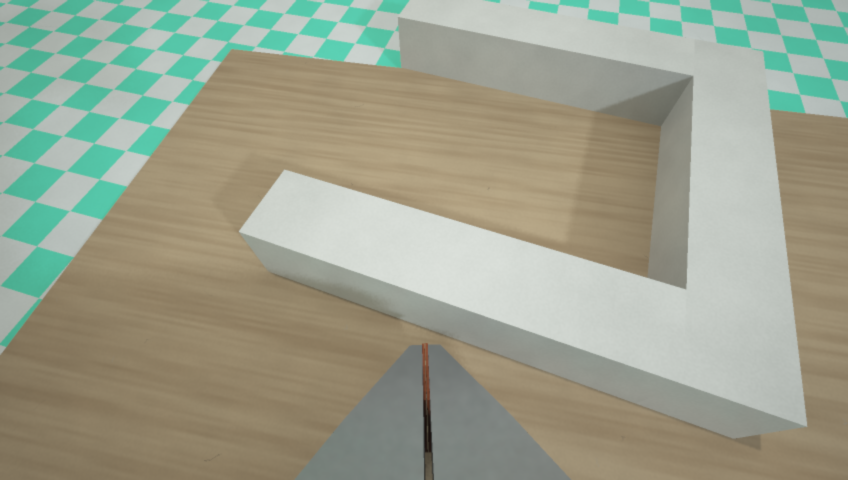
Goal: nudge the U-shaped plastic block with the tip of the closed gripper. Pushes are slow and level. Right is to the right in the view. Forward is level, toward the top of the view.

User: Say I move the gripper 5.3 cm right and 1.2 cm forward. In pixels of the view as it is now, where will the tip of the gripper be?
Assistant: [581, 329]

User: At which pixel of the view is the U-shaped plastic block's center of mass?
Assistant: [574, 163]

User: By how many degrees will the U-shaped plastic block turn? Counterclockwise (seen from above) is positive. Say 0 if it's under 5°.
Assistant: 11

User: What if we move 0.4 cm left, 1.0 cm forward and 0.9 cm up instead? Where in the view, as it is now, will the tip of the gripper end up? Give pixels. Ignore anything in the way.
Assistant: [413, 328]
